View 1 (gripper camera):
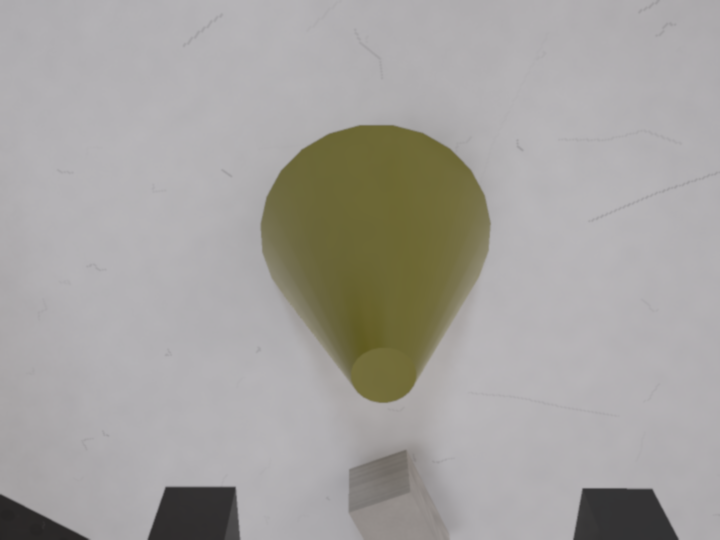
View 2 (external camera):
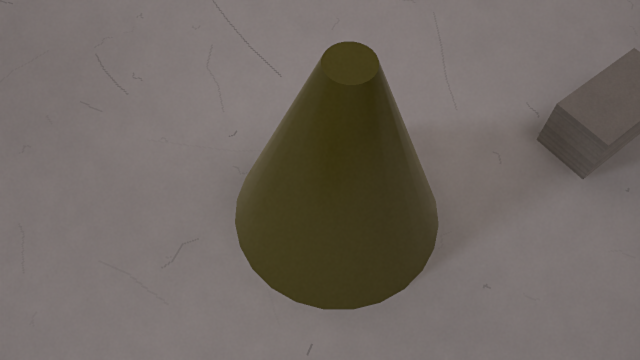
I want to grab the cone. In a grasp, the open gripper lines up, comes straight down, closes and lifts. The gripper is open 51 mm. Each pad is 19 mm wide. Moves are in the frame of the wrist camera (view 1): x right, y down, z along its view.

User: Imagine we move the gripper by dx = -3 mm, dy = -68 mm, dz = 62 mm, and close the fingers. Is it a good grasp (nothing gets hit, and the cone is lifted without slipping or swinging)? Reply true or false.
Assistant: false

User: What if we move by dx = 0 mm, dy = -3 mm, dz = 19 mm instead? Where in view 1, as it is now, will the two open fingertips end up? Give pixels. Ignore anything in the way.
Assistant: [258, 477] and [541, 479]

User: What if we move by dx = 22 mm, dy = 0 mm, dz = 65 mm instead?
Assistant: [375, 433] and [583, 434]

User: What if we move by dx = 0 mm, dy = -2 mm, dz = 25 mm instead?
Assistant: [262, 470] and [532, 471]

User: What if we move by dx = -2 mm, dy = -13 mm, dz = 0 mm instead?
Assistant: [226, 444] and [556, 445]
